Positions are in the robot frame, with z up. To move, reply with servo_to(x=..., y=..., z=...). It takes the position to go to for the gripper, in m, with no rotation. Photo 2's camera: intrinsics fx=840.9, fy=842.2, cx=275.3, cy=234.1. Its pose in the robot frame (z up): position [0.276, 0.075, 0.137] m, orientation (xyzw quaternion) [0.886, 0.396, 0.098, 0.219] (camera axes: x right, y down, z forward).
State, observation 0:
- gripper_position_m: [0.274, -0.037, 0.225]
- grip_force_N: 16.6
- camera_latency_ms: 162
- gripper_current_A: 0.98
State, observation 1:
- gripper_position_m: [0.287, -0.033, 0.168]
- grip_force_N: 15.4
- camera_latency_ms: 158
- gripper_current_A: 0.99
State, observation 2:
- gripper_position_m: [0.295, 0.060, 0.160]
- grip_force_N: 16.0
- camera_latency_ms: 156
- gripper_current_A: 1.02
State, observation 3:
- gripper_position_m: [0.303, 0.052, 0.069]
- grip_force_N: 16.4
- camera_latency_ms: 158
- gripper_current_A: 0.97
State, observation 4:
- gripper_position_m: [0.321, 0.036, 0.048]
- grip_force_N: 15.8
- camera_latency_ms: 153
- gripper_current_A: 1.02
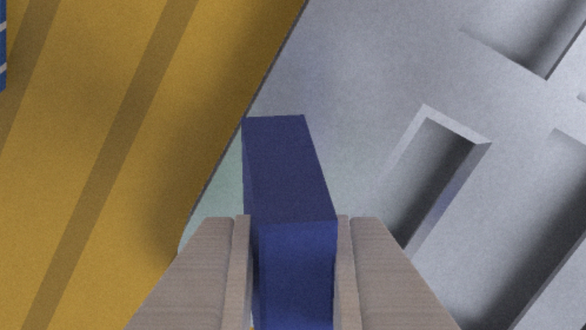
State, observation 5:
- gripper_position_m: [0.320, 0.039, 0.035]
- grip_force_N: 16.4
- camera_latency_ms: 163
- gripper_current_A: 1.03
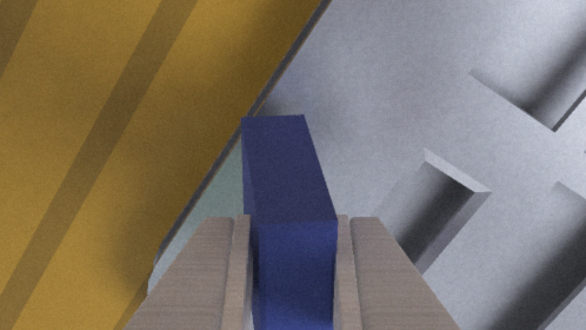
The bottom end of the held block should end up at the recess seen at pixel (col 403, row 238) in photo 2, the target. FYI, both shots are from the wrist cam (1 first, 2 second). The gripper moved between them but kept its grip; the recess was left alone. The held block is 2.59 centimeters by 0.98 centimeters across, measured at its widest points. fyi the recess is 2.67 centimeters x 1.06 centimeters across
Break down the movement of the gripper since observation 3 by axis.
[0.017, -0.013, -0.034]
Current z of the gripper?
0.035
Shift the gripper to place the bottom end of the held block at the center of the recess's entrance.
servo_to(x=0.343, y=0.048, z=0.032)
